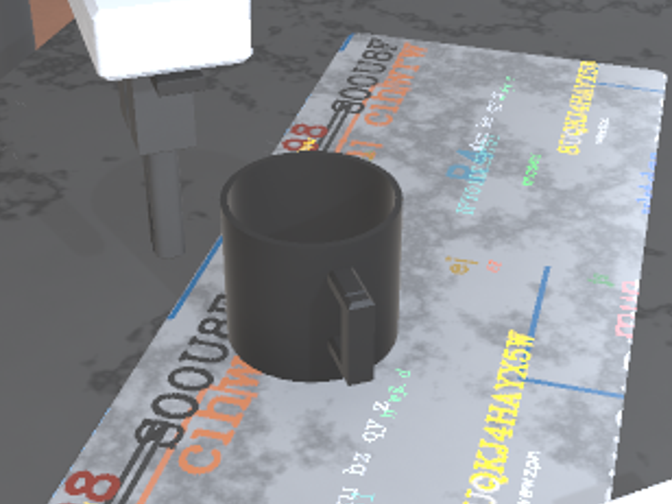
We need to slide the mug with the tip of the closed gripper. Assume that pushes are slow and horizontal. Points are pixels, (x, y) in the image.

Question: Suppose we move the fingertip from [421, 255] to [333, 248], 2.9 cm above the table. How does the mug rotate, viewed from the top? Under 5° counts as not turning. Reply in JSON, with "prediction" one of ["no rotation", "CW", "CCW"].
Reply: {"prediction": "CCW"}
